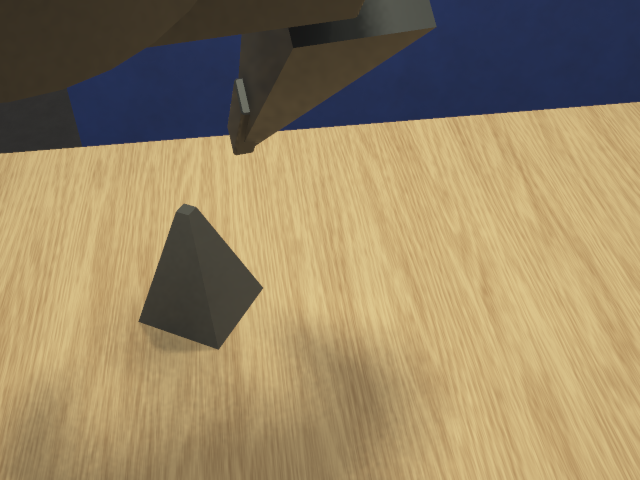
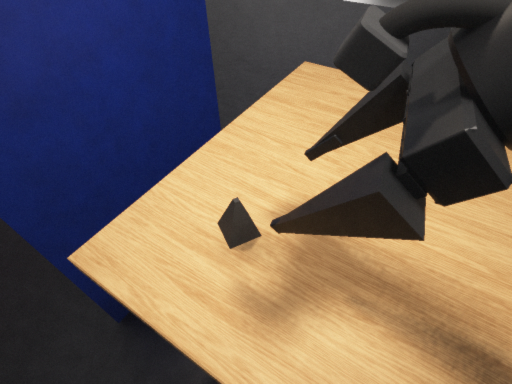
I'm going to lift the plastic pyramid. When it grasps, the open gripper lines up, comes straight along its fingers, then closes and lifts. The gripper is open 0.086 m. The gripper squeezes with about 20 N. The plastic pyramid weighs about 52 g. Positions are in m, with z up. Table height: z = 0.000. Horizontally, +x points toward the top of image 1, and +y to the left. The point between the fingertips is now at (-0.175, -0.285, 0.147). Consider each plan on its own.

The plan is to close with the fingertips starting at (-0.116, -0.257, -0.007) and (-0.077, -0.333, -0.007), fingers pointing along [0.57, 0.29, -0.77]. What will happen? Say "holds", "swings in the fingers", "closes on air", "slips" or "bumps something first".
bumps something first

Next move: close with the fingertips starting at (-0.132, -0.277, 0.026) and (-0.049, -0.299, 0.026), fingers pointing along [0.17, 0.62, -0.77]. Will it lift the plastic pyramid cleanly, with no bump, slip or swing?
Yes

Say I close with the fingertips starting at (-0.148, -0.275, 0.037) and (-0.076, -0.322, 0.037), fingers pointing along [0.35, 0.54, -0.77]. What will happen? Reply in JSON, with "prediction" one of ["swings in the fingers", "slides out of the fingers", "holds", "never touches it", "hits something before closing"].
{"prediction": "never touches it"}

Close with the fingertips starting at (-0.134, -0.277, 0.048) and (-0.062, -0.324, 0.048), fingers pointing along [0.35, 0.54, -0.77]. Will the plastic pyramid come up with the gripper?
No.

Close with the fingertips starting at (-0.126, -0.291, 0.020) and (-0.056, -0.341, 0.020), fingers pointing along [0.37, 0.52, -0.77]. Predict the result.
A finger catches its edge, and pushes it aside.
